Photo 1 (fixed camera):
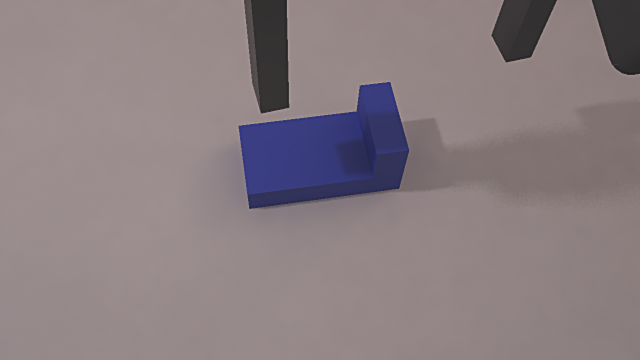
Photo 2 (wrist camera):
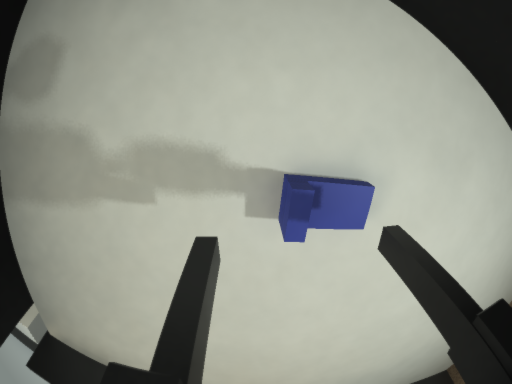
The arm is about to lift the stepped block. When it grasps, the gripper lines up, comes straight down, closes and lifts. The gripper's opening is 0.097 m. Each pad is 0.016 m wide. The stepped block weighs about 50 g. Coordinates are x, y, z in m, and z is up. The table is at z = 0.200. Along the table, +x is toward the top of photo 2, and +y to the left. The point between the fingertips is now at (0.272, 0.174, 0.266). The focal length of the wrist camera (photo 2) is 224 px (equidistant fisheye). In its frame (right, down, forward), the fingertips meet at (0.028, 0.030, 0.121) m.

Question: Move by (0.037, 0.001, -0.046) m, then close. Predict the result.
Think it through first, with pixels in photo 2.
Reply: Open fingertips: (223, 163) and (357, 161)
Their height above the table: 0.020 m
Way in: clear.
Between the pads: nothing. They close 0.006 m to the side of it.
Answer: The fingers miss it, and close on air.

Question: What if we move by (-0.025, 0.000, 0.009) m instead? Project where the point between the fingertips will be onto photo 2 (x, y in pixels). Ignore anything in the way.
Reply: (304, 288)

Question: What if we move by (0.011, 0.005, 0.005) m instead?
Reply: (302, 233)

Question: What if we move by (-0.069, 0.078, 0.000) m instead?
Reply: (189, 320)

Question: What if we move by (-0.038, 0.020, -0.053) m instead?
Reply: (264, 249)

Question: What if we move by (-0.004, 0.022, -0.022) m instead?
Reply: (265, 232)

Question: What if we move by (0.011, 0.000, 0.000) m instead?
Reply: (308, 227)

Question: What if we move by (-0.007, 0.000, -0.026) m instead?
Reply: (296, 231)

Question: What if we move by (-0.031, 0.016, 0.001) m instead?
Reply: (276, 287)
